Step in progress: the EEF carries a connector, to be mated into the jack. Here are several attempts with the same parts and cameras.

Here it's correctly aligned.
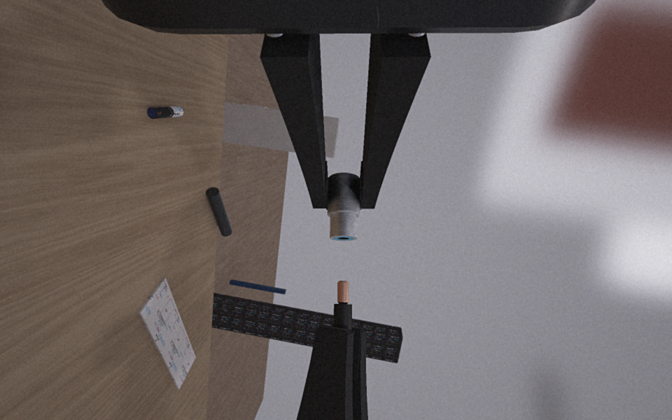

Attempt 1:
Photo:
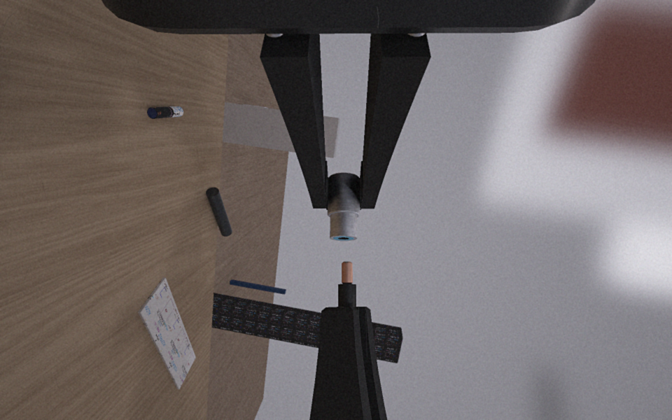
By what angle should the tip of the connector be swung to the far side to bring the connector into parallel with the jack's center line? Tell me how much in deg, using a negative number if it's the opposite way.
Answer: 1

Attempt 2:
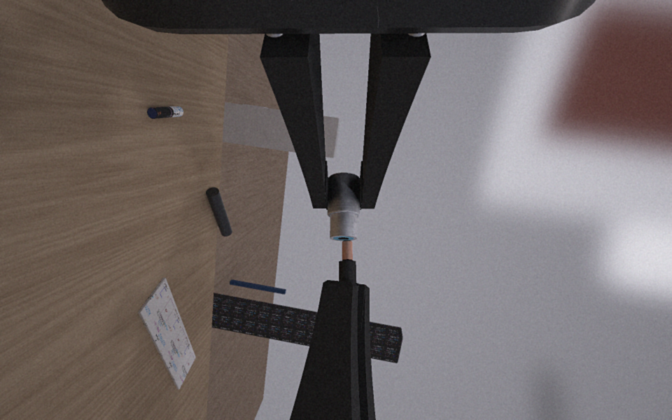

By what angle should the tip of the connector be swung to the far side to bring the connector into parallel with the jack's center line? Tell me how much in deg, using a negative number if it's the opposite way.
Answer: -1

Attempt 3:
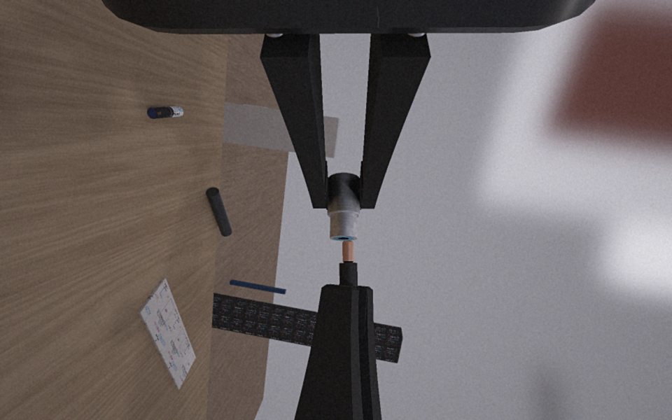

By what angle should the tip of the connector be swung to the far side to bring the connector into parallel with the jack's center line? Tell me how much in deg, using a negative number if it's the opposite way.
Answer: 3

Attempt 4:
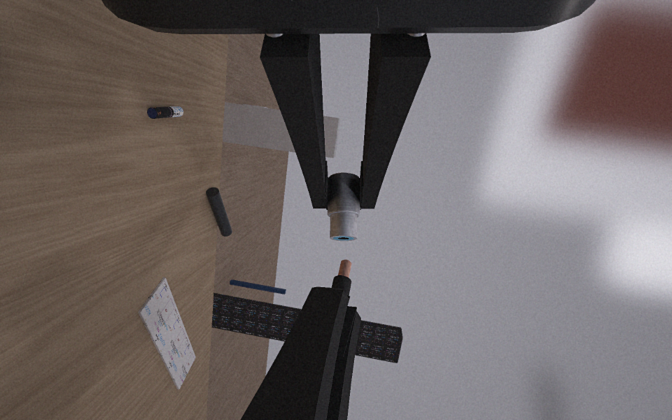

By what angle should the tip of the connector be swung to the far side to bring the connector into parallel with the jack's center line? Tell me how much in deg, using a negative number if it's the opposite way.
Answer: -27

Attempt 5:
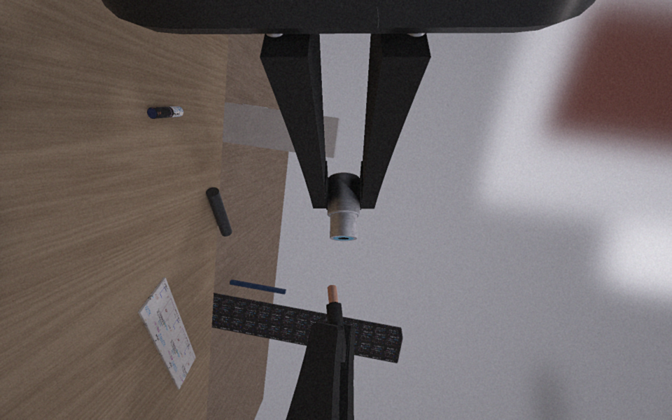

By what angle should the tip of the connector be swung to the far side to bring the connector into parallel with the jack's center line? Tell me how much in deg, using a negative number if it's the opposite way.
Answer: -12

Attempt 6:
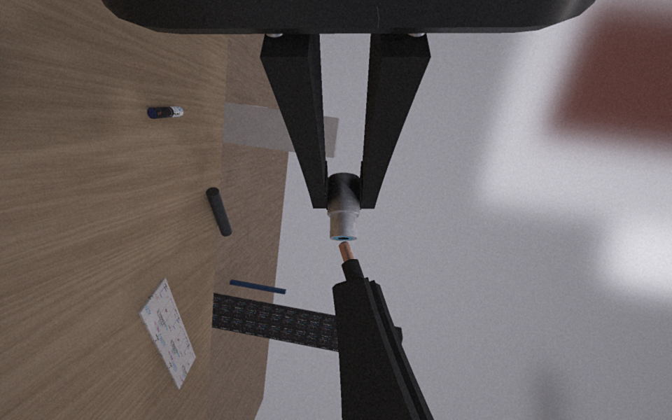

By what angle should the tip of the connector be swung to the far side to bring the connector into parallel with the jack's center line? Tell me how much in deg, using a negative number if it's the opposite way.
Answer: -12

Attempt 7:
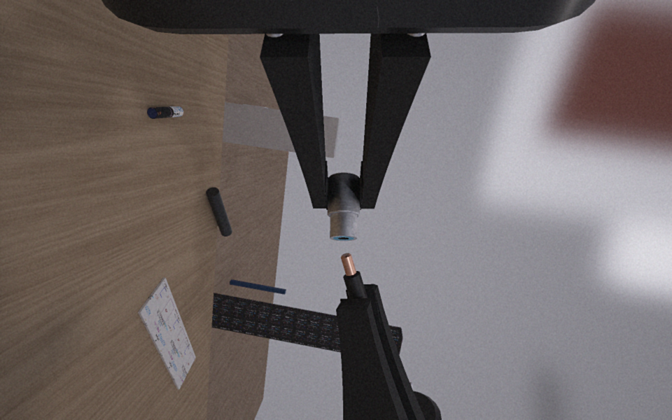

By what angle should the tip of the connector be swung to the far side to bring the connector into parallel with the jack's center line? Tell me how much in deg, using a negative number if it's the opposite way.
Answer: 27
